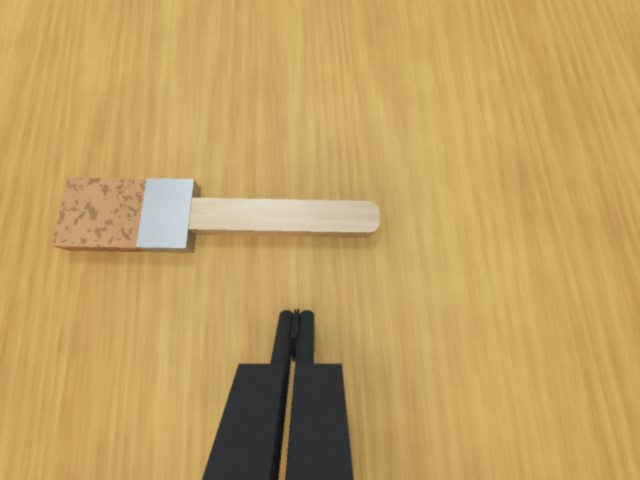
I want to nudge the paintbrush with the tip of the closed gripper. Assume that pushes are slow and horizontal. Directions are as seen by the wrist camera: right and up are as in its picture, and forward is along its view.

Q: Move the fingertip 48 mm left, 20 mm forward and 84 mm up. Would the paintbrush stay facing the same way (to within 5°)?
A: No.

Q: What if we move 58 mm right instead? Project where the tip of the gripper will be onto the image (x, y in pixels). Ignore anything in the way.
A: (406, 320)
